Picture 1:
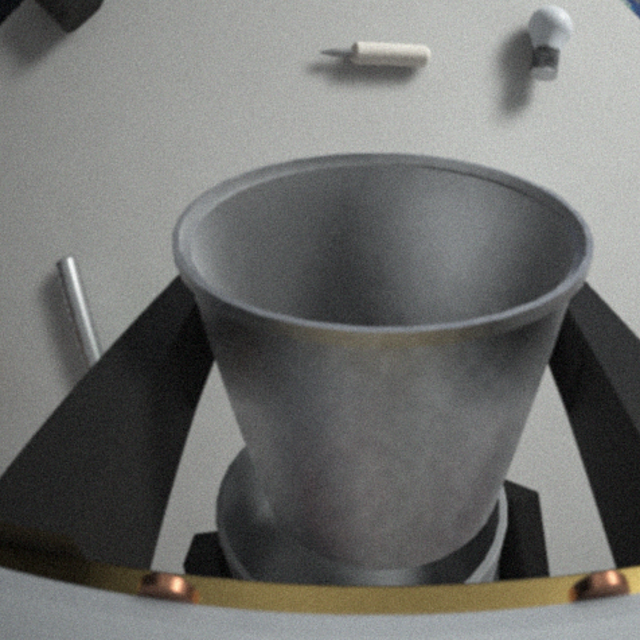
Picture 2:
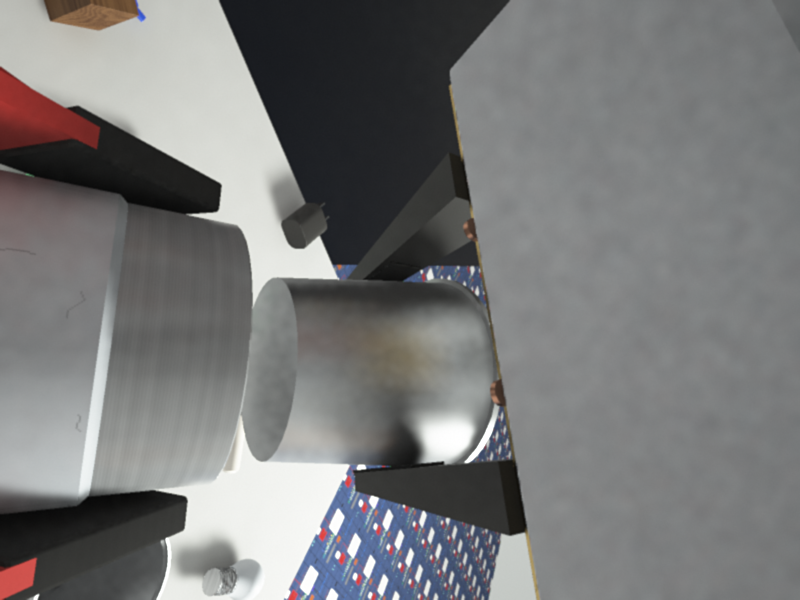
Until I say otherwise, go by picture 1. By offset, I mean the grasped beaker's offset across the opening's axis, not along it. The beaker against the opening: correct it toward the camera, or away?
away

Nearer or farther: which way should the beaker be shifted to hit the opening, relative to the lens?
Farther

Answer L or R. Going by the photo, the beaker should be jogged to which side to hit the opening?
L

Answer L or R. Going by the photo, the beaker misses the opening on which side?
R

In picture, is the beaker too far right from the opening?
Yes
